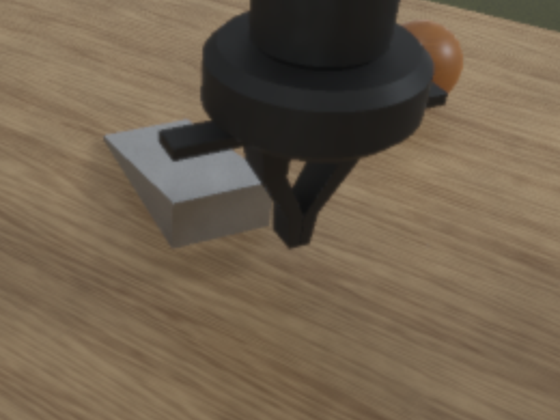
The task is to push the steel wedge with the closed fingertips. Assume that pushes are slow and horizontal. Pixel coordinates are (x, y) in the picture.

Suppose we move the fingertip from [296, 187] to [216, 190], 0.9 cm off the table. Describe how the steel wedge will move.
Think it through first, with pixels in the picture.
In the picture, it goes mostly left.
The center of mass is at [190, 179].
The push's line passes below the center of mass.
Pushing left, below the center of mass, turns it clockwise.
Answer: It slides, and turns clockwise by about 15° (seen from above).
